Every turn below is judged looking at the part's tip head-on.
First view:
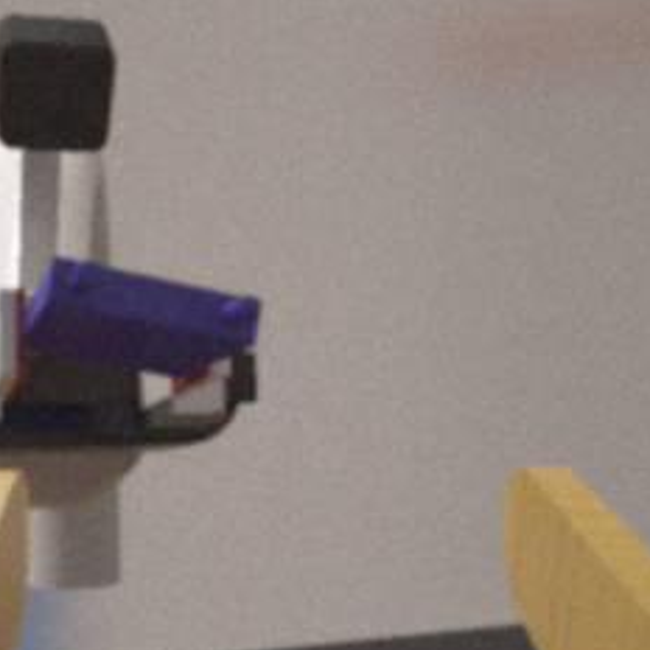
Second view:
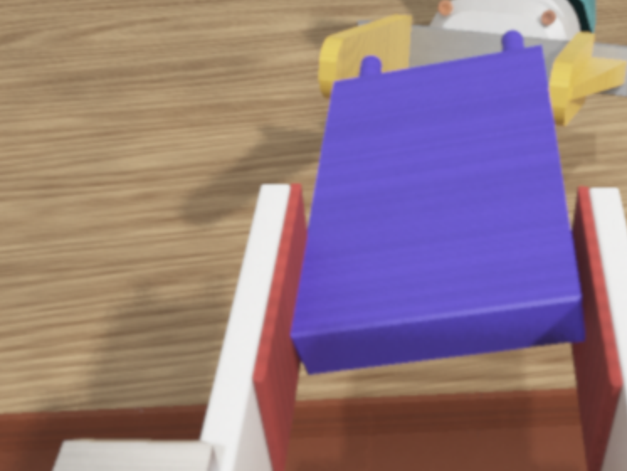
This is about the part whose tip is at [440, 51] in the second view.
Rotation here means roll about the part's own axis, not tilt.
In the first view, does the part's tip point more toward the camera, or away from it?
toward
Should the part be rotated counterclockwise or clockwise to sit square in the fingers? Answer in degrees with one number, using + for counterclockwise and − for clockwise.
12
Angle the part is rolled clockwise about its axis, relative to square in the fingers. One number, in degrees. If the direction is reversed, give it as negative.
12
